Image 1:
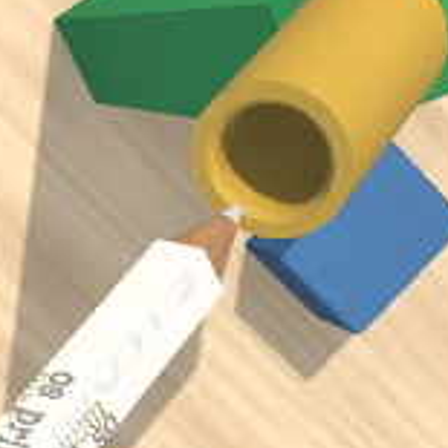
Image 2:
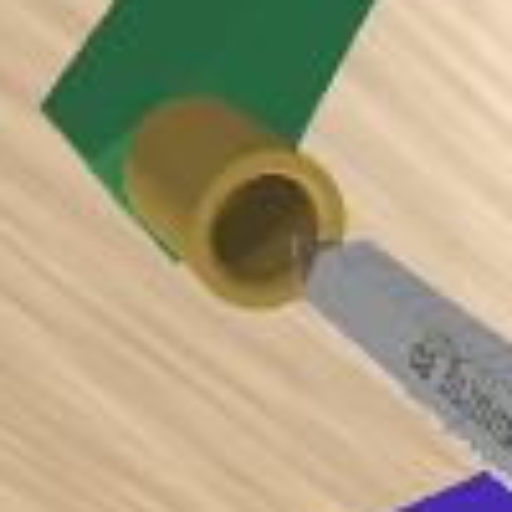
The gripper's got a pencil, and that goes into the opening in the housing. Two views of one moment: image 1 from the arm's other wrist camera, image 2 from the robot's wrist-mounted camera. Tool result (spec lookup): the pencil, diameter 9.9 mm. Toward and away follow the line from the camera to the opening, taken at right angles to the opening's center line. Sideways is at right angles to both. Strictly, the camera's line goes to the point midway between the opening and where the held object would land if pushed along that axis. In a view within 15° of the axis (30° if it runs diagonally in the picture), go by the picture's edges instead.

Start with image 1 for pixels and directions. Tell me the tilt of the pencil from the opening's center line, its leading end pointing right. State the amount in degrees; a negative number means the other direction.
0
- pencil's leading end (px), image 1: [237, 209]
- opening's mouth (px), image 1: [268, 163]
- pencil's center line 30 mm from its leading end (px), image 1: [107, 365]
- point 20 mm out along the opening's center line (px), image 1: [189, 257]
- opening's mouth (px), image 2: [269, 231]
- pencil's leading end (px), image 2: [294, 242]
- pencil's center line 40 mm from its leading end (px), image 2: [464, 379]
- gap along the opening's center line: 8.1 mm
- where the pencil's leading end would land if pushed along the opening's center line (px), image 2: [268, 221]
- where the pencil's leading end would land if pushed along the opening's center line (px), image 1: [268, 172]

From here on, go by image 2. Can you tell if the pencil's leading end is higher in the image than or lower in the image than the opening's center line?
higher

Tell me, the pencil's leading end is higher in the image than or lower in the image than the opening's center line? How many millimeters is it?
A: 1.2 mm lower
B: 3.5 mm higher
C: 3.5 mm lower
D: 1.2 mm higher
D
